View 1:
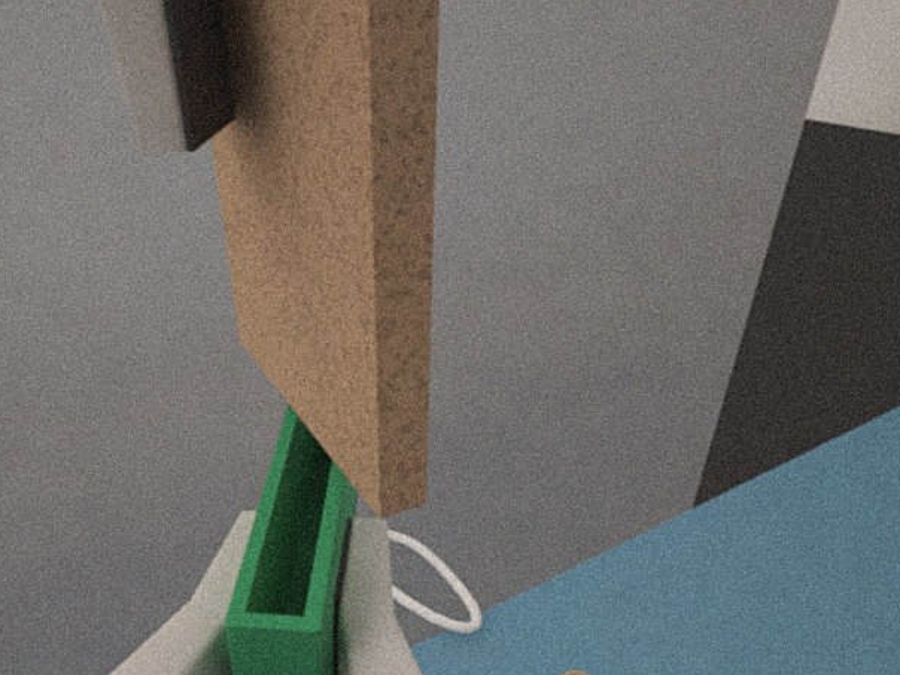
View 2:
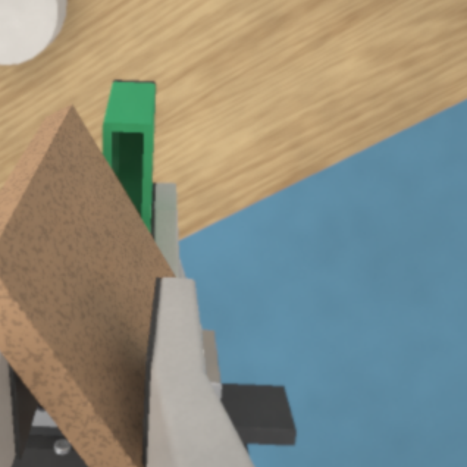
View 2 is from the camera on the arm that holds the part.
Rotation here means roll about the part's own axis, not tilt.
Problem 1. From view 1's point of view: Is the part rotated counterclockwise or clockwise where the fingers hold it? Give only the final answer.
counterclockwise
